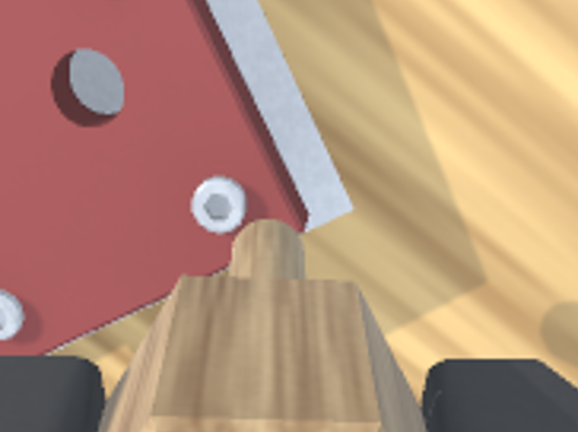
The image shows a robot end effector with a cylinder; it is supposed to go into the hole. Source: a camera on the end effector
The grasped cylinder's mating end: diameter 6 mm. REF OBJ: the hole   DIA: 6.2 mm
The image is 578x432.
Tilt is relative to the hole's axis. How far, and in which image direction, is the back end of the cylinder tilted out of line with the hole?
5° to the right
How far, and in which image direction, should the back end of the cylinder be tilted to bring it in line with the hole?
5° to the left
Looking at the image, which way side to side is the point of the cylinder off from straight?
Left
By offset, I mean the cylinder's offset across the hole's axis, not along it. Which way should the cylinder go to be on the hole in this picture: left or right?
left
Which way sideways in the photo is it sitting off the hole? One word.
right
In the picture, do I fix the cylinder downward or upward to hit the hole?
Fix it upward in the picture.
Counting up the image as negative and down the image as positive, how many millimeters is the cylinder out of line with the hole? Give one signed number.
+11 mm
